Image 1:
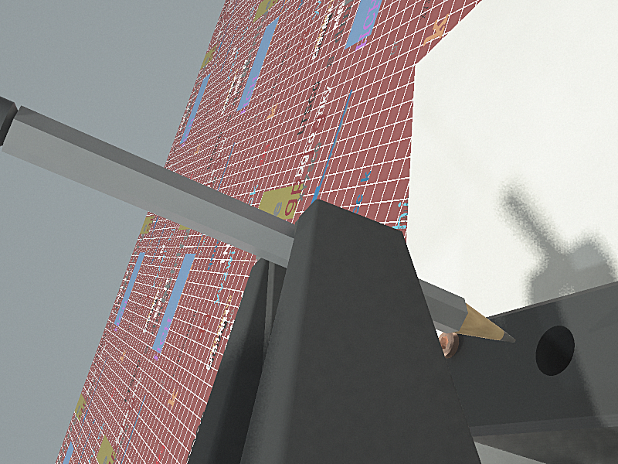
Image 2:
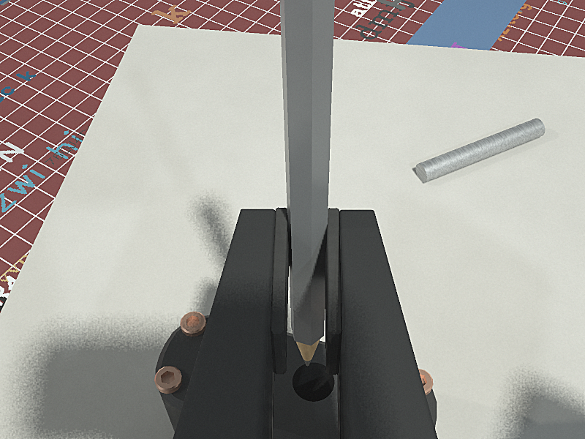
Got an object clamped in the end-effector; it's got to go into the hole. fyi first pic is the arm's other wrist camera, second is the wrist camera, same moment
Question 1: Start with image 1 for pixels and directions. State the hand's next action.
Shift the object 1.0 mm toward the top of the picture and 0.9 mm toward the viewer. Then slide it straight in.
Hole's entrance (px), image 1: (554, 350)
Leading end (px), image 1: (514, 340)
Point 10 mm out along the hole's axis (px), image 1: (514, 335)
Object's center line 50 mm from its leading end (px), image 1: (281, 242)
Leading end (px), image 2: (307, 364)
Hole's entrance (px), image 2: (313, 381)
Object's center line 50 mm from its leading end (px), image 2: (307, 215)
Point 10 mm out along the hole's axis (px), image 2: (313, 361)
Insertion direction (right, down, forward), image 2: [0.01, 0.63, 0.77]
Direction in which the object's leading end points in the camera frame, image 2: [0.02, 0.66, 0.75]
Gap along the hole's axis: 8.9 mm
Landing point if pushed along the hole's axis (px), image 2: (307, 382)
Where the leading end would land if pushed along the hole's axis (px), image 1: (549, 354)
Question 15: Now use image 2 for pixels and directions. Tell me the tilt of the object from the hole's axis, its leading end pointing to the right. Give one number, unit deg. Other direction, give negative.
0
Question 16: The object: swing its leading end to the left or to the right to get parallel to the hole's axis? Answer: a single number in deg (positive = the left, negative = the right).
0
